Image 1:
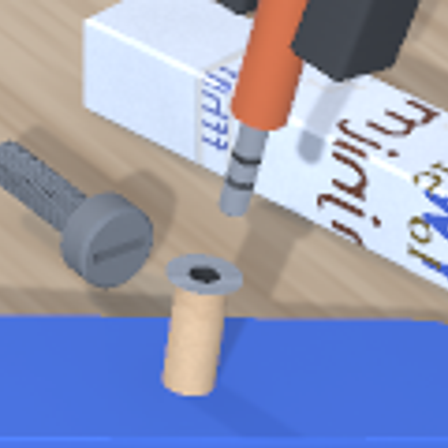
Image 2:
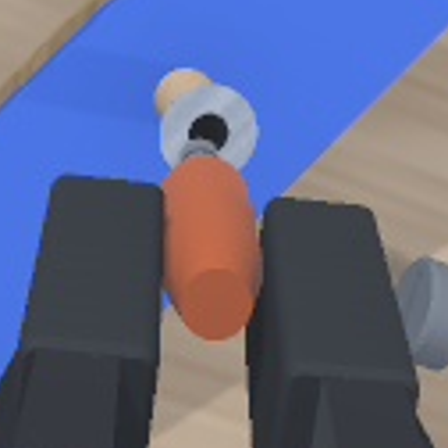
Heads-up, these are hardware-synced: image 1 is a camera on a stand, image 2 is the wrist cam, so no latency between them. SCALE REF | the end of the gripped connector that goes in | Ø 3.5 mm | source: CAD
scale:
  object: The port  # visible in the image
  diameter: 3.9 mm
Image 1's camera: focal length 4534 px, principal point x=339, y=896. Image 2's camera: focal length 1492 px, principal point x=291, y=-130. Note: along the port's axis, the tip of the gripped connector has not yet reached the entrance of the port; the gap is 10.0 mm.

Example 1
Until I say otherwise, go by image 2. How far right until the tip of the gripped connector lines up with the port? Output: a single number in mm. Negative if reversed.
3
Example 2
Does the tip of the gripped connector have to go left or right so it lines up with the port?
Right
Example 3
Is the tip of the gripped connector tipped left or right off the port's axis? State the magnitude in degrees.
7° right
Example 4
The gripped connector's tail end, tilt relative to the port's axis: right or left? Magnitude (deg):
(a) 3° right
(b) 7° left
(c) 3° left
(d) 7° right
b
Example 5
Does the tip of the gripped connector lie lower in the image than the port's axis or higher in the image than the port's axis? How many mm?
0 mm
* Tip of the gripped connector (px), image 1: x=231, y=210
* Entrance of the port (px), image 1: x=204, y=274
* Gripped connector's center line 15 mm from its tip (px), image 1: x=261, y=105
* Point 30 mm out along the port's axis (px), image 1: x=237, y=49
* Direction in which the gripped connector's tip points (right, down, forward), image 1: [-0.24, 0.71, 0.66]
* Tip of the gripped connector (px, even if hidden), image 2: x=198, y=157
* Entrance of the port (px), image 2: x=208, y=133
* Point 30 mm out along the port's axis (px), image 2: x=274, y=229
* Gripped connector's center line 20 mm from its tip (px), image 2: x=206, y=220
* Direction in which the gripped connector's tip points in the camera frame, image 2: [-0.09, -0.04, 0.99]
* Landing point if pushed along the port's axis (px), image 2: x=181, y=130
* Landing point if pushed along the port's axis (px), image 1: x=220, y=284
